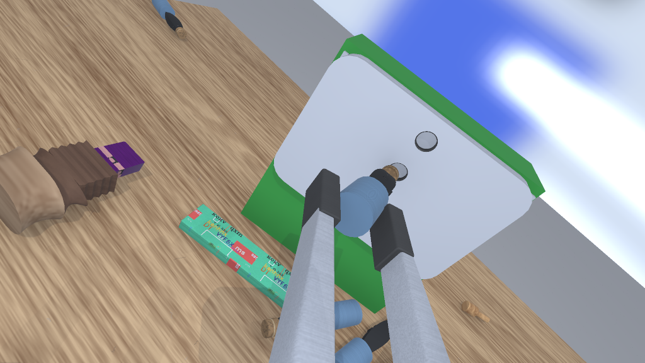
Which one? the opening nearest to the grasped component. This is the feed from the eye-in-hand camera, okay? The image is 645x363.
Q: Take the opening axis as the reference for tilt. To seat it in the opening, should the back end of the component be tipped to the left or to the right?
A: right

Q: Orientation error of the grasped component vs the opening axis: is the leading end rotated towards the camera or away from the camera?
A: Away

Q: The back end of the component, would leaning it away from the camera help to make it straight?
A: Yes

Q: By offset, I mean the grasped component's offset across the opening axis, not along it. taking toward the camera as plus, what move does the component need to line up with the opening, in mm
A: +1.1 mm

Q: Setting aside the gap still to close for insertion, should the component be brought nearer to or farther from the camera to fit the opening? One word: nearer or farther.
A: nearer

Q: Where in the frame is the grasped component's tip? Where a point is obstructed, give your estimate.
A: (389, 173)

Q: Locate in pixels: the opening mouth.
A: (397, 172)

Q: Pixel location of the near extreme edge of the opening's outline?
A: (400, 164)

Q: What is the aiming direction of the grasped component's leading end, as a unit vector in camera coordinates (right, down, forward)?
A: [0.39, -0.23, 0.89]

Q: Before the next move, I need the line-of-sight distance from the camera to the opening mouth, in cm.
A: 20.8 cm

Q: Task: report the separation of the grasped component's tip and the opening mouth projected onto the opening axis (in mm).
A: 3.2

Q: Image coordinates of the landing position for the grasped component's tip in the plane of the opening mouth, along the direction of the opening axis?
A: (390, 171)
